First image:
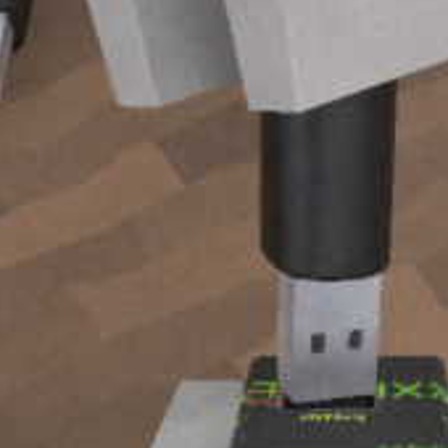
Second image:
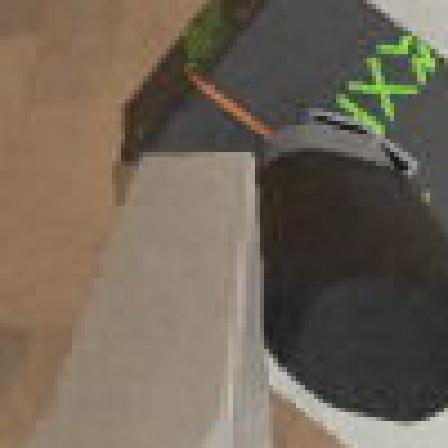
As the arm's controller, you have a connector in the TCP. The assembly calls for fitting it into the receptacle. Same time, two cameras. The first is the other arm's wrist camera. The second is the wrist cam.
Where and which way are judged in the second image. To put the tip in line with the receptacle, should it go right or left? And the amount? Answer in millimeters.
1 mm right

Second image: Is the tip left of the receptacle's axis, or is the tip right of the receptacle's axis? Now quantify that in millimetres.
1 mm left

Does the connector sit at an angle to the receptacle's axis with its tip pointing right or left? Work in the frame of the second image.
left

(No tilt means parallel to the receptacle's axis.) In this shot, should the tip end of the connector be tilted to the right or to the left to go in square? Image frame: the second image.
It should be tilted to the right.

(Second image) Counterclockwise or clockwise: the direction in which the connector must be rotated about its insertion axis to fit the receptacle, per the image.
clockwise

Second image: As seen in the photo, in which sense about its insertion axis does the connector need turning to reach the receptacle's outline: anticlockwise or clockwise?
clockwise
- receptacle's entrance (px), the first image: x=329, y=394
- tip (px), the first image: x=321, y=386
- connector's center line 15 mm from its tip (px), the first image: x=324, y=227
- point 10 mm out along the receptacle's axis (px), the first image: x=328, y=289
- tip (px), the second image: x=311, y=177
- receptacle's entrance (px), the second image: x=332, y=178
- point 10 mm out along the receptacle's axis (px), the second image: x=343, y=220
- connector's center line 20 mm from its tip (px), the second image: x=350, y=266
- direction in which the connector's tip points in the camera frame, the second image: [-0.19, -0.34, 0.92]
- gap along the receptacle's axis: 0 mm
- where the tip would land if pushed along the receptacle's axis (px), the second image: x=311, y=176
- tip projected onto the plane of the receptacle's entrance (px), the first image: x=321, y=390
